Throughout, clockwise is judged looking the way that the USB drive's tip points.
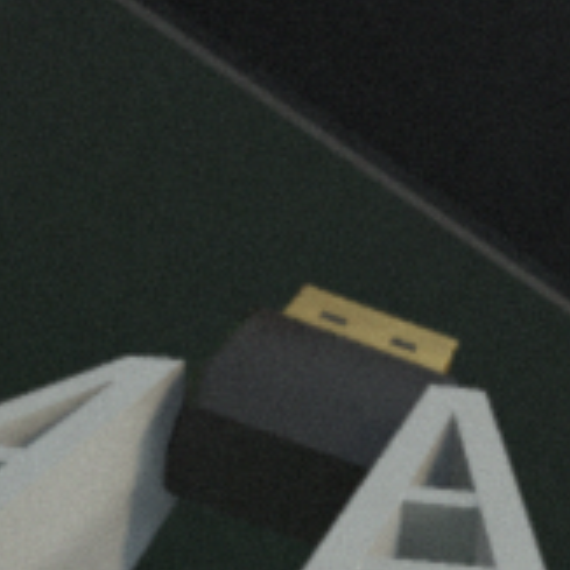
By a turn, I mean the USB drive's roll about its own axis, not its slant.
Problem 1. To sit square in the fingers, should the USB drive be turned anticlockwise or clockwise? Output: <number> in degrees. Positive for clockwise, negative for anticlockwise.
-16
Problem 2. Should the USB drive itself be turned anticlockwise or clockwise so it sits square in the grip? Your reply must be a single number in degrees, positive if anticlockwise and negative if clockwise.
16
